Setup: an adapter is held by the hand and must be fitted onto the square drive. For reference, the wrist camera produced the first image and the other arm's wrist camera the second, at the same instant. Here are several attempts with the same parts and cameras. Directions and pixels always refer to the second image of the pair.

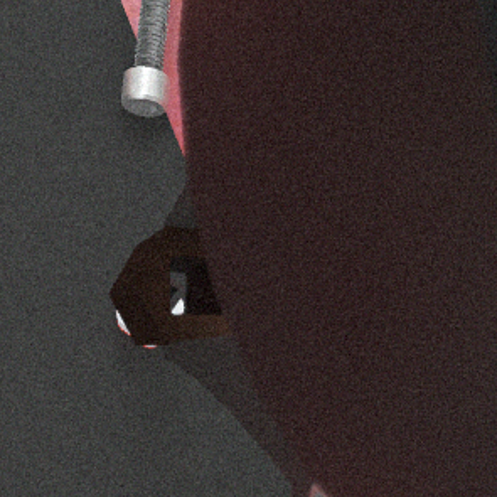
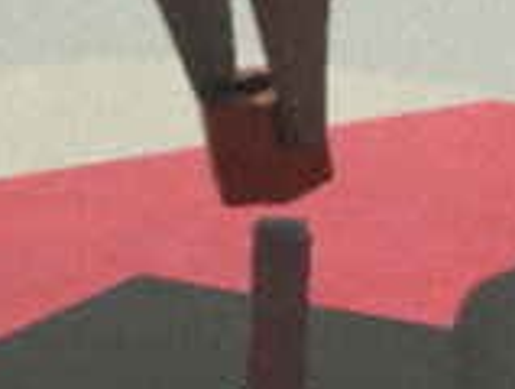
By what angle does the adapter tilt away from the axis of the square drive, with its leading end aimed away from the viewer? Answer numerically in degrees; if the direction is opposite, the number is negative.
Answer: 10
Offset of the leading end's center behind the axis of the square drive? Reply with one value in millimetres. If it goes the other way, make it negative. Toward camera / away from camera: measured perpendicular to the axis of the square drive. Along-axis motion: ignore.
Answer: 1
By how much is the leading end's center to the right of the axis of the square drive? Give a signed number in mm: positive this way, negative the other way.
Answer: -3
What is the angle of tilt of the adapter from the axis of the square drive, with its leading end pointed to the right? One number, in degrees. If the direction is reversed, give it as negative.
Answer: 12
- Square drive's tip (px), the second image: [282, 222]
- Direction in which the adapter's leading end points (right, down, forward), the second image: [0.13, 0.95, 0.27]

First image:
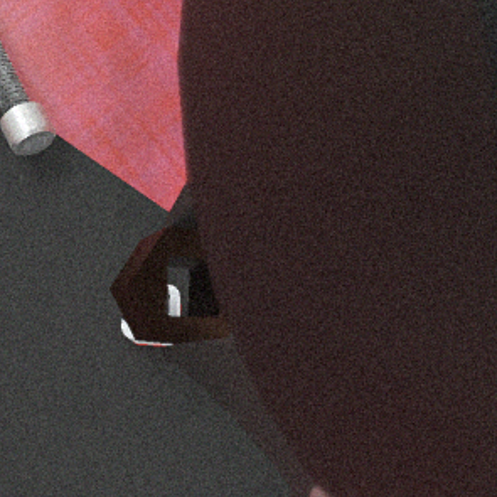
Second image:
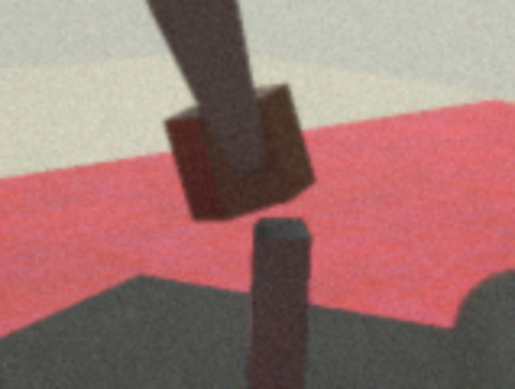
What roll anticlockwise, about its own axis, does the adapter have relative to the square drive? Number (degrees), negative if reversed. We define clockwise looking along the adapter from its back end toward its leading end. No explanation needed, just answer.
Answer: 1
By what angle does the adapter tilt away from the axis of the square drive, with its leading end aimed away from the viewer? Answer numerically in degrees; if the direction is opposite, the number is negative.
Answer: -2
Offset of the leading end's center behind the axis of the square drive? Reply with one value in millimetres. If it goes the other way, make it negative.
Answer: -1
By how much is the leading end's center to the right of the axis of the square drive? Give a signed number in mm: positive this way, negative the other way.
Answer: -6
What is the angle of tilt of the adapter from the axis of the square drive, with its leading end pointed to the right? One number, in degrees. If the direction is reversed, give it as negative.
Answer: 19
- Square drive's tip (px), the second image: [282, 222]
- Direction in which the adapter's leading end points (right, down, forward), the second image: [0.27, 0.96, 0.08]

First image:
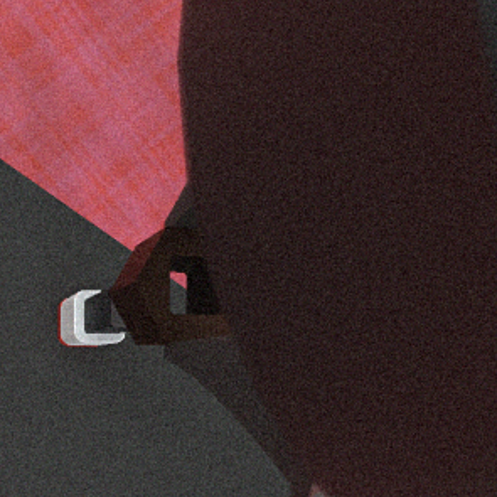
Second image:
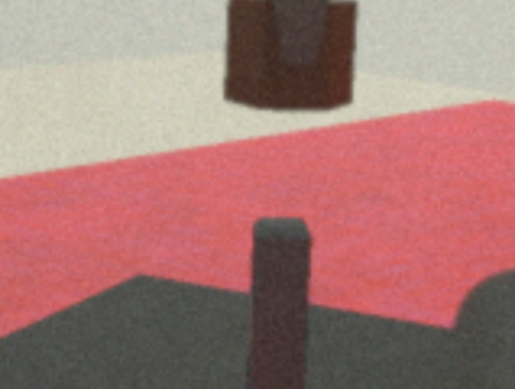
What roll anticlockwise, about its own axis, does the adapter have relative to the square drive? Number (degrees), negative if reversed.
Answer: 0
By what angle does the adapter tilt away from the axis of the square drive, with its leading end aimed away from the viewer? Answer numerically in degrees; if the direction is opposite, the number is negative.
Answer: 0
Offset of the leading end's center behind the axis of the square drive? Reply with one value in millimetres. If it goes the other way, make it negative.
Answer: 0
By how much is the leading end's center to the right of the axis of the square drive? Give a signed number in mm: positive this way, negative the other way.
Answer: 0
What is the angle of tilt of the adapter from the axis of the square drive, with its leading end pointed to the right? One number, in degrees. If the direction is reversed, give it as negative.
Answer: 0
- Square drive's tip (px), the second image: [282, 222]
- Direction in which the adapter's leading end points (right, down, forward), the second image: [-0.06, 0.99, 0.08]

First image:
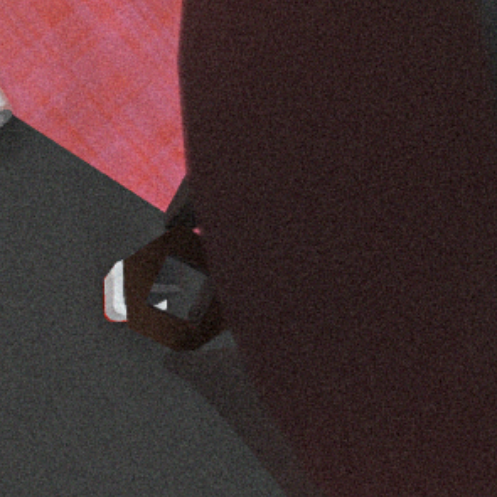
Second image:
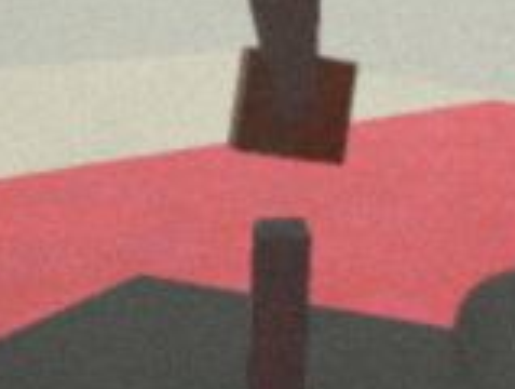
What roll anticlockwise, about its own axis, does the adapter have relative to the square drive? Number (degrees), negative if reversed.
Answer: -27
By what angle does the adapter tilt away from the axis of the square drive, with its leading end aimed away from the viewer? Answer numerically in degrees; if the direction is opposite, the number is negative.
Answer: -10
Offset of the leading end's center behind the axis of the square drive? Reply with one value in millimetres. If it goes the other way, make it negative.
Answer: 7
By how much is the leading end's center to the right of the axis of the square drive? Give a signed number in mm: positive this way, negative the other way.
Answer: 0
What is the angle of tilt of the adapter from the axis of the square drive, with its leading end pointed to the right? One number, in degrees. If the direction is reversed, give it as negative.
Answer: -6
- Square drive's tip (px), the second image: [282, 222]
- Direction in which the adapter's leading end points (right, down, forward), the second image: [-0.14, 0.99, -0.10]
